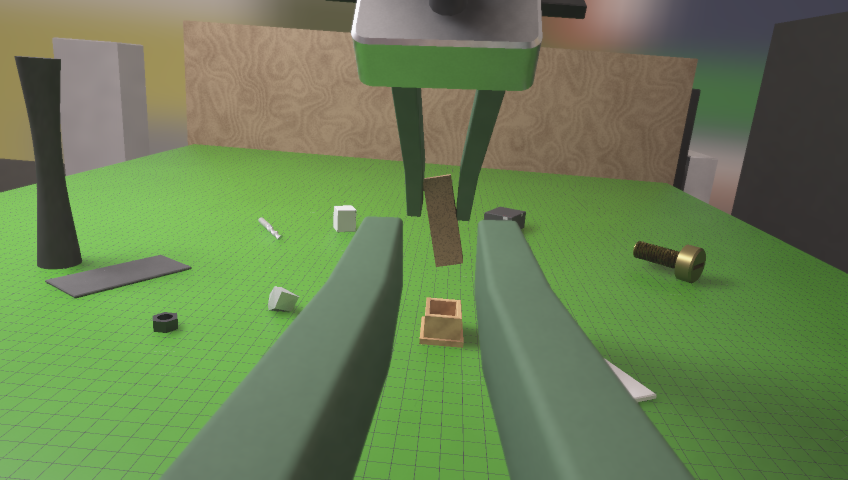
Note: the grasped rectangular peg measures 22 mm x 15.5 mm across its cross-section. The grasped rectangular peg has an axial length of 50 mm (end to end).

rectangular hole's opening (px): (443, 307)
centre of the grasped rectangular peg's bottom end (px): (449, 261)
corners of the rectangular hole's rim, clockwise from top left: (431, 299), (456, 301), (457, 315), (430, 313)
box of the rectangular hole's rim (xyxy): [430, 299, 457, 315]
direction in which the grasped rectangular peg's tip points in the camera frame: [0.15, 0.98, 0.13]
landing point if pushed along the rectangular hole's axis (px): (445, 307)
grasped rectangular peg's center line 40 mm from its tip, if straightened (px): (456, 194)
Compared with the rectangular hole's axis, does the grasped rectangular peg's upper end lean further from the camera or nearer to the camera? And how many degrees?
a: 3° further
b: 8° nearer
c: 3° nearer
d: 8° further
d
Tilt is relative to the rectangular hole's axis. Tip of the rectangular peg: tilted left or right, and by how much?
Right by 14°
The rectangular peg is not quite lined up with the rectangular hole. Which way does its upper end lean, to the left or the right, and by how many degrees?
To the left, 14°
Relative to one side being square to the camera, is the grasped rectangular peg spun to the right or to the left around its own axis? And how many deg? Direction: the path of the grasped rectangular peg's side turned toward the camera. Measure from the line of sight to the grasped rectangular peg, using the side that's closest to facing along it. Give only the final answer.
left, 3°
